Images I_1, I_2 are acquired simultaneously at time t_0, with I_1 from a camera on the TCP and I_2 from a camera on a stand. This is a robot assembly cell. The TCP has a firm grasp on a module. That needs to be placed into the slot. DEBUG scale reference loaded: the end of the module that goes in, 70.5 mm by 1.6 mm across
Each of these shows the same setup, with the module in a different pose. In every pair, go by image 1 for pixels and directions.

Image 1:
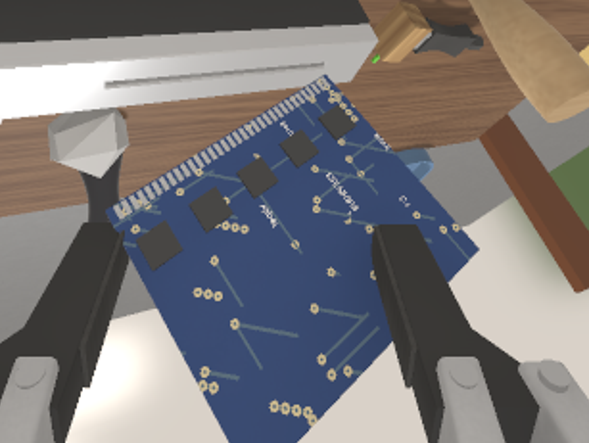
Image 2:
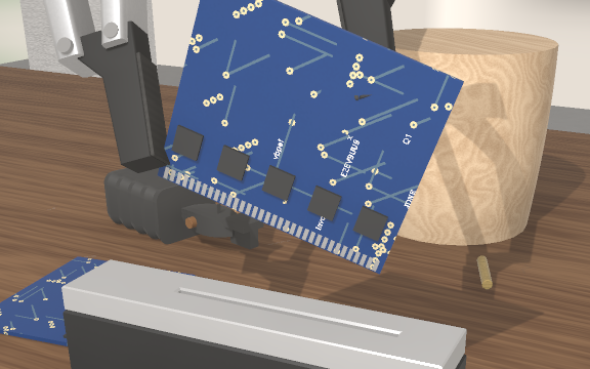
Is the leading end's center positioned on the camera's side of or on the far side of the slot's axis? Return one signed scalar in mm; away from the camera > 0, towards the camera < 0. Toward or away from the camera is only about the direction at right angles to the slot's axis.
-8.5
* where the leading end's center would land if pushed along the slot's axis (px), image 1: [208, 64]

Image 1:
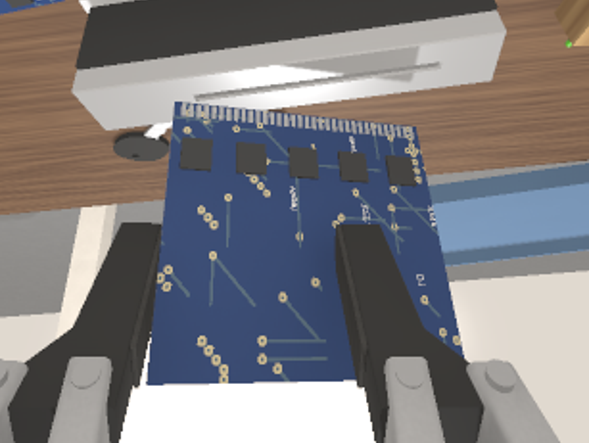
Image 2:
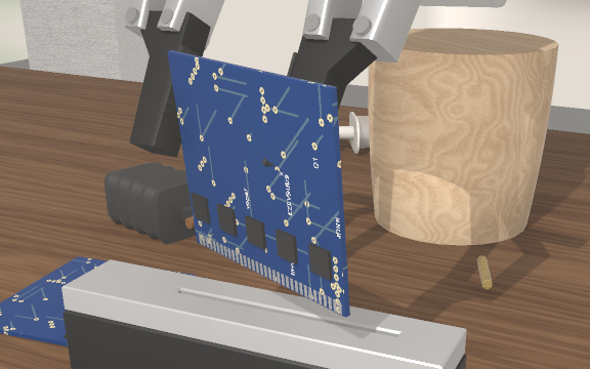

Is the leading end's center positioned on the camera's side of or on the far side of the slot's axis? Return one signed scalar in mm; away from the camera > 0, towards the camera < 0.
0.2
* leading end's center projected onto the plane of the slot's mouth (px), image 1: [298, 84]

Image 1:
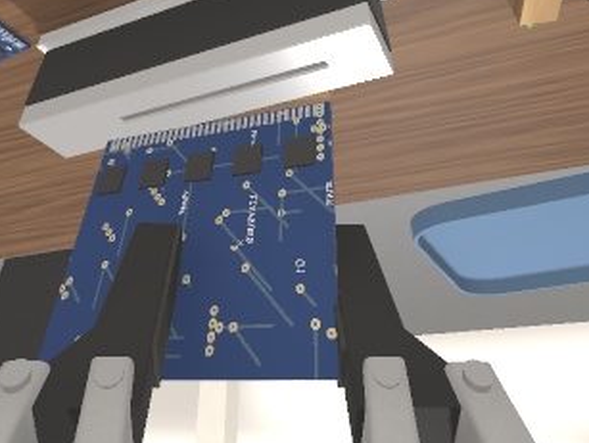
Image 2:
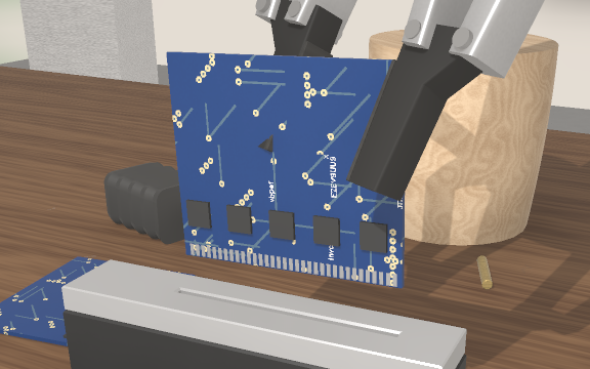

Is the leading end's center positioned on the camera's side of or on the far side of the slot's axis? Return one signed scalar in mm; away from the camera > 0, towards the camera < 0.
-2.9
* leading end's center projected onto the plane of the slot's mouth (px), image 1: [214, 89]

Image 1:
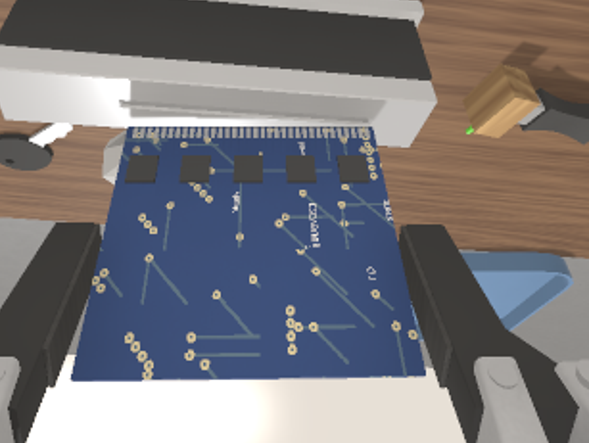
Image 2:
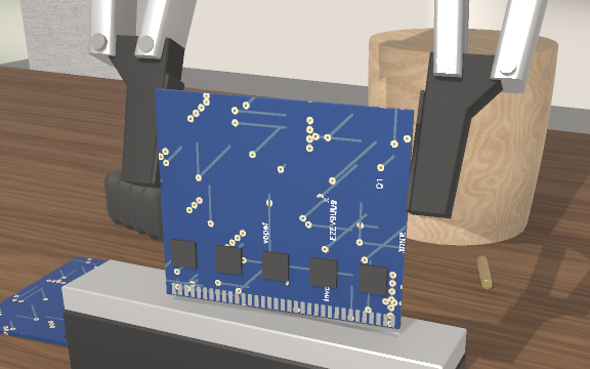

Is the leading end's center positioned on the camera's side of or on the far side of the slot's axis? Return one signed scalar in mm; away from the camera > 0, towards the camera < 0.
4.1
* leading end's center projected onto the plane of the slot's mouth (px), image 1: [251, 121]

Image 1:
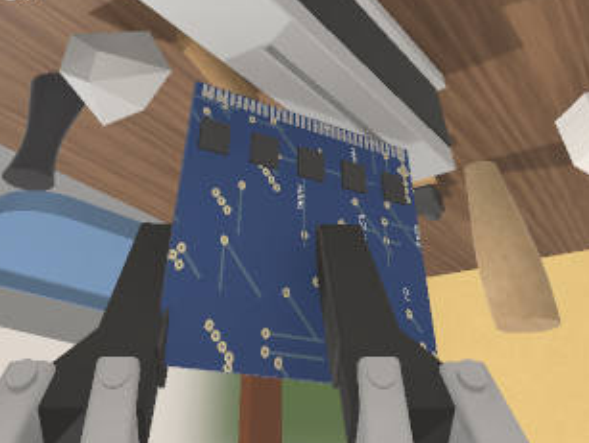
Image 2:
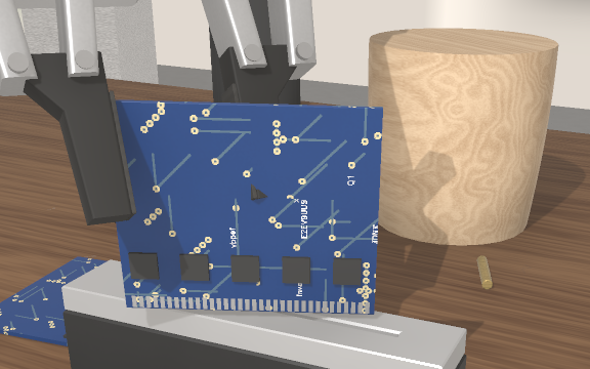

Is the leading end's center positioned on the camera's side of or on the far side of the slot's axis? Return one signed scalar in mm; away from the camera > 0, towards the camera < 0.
-1.4
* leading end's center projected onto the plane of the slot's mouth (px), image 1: [309, 111]
